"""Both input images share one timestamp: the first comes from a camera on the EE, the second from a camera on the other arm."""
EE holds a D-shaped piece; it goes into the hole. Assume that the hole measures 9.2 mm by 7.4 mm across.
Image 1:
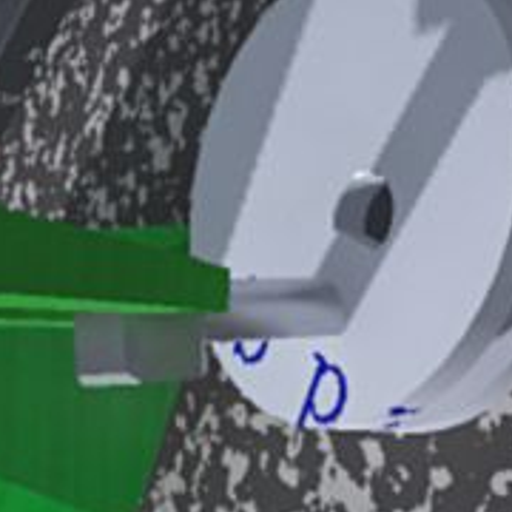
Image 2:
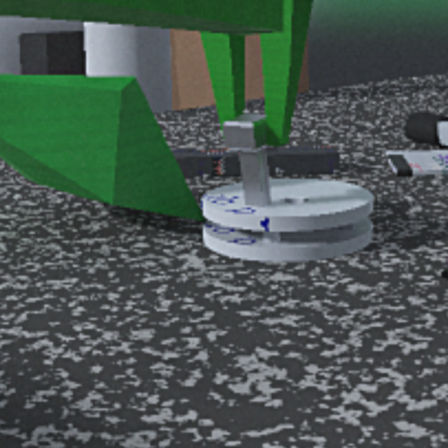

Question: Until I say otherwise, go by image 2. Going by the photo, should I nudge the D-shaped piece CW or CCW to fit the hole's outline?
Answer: Nudge it 27° CW.

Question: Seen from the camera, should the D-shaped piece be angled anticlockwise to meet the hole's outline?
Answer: No

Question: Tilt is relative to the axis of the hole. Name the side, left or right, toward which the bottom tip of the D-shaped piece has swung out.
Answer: right

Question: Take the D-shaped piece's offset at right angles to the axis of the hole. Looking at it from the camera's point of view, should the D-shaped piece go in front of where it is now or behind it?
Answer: behind

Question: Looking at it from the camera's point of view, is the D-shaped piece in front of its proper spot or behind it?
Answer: front

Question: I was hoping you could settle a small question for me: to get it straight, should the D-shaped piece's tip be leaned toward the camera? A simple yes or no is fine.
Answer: Yes

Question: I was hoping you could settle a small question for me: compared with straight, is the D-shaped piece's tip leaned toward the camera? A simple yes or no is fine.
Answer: No

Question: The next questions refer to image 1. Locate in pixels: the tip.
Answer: [318, 315]

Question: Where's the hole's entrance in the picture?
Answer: [362, 215]

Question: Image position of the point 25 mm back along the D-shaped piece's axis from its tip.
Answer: [120, 323]

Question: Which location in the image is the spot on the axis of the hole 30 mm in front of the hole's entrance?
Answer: [118, 165]

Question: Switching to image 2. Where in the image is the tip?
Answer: [258, 203]

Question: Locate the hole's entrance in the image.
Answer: [293, 200]

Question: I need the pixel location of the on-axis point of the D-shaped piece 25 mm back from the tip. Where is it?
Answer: [249, 125]

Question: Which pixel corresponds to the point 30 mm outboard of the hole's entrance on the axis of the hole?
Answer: [291, 106]

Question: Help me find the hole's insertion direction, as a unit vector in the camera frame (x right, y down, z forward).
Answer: [0.03, 0.98, 0.18]

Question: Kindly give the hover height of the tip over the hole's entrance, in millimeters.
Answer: 0.5 mm

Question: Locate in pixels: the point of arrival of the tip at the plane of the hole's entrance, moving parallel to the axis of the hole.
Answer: [258, 205]

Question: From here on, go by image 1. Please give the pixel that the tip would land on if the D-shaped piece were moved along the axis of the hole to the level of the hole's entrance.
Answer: [322, 315]

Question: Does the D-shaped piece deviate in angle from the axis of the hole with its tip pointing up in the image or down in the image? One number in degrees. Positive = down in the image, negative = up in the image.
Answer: -7
